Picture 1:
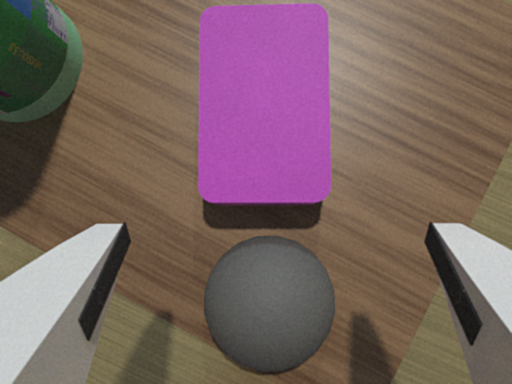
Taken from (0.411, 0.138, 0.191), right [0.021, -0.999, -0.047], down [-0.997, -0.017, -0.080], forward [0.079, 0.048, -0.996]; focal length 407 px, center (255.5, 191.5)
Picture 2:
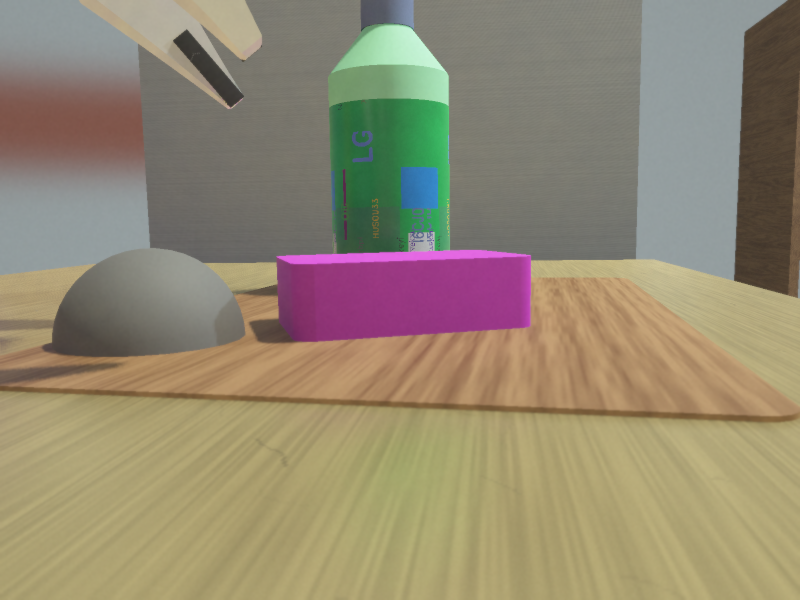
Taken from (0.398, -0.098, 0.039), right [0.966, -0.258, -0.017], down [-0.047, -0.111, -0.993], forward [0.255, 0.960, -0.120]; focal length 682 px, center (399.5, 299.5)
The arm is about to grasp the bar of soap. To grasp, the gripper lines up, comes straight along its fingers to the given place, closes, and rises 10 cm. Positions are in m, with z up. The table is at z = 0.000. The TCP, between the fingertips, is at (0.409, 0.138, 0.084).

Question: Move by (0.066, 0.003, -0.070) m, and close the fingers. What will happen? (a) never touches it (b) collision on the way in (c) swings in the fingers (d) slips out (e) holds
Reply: e
